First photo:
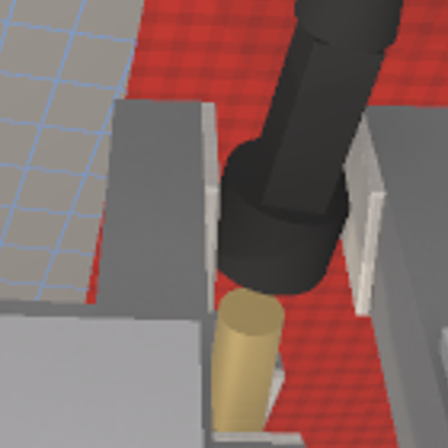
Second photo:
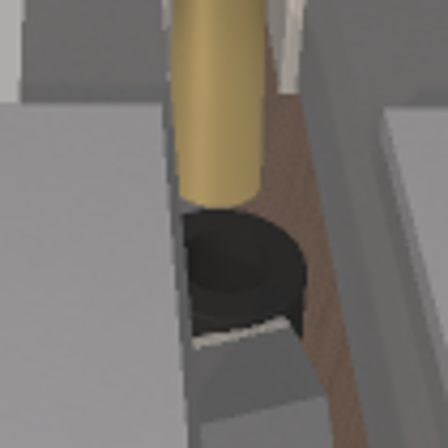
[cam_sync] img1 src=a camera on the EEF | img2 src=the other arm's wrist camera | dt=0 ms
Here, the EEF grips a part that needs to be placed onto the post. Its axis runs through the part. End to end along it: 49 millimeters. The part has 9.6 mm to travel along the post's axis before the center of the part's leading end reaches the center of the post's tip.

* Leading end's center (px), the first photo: [265, 251]
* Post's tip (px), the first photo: [251, 311]
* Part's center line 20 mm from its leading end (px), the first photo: [307, 130]
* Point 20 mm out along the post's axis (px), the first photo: [270, 196]
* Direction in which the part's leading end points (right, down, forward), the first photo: [-0.19, 0.79, 0.58]
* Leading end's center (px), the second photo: [224, 261]
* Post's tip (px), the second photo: [215, 181]
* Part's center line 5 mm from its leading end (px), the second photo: [222, 299]
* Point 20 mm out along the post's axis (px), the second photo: [212, 354]
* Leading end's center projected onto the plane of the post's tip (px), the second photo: [226, 176]
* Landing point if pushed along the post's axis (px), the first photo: [256, 304]
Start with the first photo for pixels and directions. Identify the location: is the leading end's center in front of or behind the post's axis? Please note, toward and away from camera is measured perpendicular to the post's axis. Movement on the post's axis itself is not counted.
Behind
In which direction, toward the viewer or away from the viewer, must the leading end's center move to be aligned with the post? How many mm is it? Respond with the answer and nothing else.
1.4 mm toward
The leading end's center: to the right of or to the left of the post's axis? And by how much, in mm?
0.5 mm right
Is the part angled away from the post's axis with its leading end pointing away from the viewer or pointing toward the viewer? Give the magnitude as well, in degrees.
2 deg toward
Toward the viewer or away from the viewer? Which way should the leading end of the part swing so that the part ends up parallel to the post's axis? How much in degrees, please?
2 deg away
